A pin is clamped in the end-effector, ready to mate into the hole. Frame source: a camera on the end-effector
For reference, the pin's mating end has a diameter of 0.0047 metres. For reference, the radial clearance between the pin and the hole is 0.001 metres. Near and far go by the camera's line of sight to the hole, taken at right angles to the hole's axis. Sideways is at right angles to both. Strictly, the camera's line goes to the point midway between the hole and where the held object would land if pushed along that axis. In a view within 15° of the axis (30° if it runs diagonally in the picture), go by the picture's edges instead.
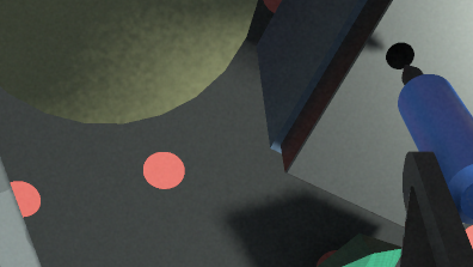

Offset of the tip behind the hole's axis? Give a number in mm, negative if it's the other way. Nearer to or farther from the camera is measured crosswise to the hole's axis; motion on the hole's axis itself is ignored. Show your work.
Tip at (405, 65), hole at (400, 55)
Gap along the axis ≈ 6.6 mm
Pushed straight in, it lands at (400, 55)
Its miss has a component of 0.0 px toward the viewer
Scale that way ≈ 3.99 px/mm
Offset = 0.0 / 3.99 = 0.0 mm
Answer: 0.0
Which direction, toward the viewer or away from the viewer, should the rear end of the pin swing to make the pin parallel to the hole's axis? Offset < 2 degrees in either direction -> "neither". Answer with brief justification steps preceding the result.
If it were straight, the pin would be seen about 24° from end-on
It's seen about 24° from end-on
Its rear end leans 24 - 24 = 0°
Answer: neither
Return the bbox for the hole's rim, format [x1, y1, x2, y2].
[385, 42, 414, 69]
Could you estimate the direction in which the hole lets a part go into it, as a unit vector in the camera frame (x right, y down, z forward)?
[0.00, -0.45, 0.89]
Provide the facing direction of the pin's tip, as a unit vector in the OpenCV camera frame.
[0.00, -0.45, 0.89]
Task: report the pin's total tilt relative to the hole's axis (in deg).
0 degrees
